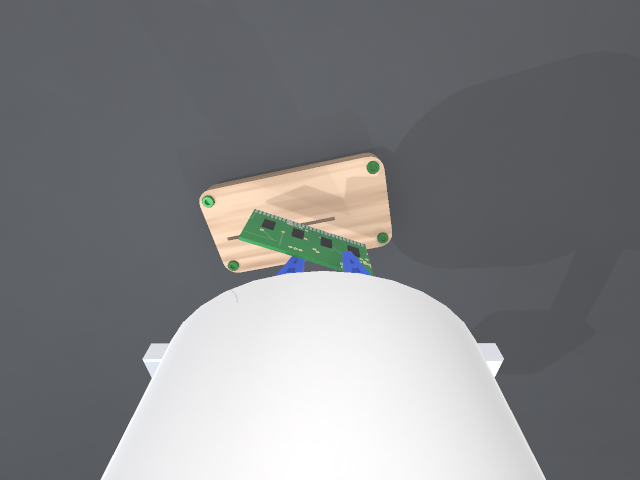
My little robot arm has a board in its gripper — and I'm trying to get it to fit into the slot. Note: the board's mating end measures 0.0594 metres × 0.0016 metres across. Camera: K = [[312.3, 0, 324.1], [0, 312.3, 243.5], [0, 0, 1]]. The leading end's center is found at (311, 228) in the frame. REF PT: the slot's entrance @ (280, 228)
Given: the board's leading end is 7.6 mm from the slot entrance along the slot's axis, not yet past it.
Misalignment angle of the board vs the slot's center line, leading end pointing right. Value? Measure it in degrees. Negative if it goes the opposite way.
0

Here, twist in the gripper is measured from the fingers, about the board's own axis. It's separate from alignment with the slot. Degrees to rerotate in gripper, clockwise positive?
-19°

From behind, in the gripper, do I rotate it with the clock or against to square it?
against

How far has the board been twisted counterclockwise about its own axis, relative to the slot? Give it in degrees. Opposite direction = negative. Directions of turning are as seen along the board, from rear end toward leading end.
-31

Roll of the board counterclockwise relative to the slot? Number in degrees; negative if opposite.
-31

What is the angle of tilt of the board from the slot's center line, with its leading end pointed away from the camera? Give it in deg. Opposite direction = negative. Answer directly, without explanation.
0

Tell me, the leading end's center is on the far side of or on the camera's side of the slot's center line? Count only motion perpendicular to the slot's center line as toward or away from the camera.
camera's side

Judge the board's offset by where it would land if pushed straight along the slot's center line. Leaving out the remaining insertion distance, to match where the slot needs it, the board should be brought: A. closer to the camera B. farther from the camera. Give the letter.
B

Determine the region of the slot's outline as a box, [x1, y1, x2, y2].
[228, 216, 334, 240]

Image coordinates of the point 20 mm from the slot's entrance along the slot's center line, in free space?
(275, 245)

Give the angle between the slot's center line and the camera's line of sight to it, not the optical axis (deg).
25 degrees

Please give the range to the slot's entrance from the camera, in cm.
17.0 cm
